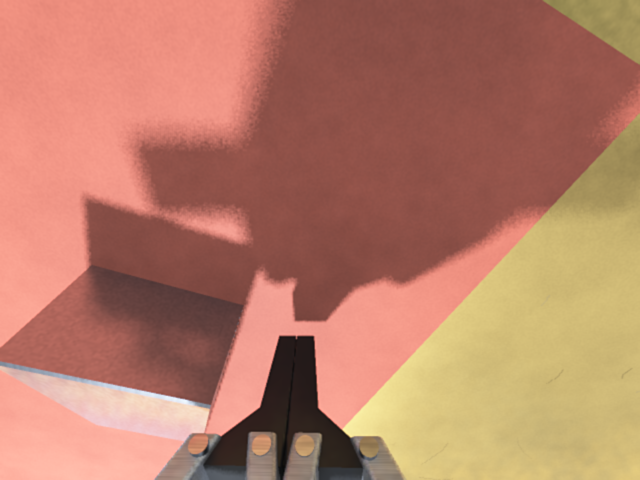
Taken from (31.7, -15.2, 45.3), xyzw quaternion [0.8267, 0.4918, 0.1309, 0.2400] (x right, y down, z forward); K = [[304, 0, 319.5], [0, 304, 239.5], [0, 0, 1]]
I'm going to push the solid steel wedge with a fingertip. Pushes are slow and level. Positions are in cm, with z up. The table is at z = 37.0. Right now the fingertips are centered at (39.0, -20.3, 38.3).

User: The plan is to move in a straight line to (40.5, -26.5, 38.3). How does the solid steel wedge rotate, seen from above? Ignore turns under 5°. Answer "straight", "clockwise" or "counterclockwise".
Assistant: clockwise
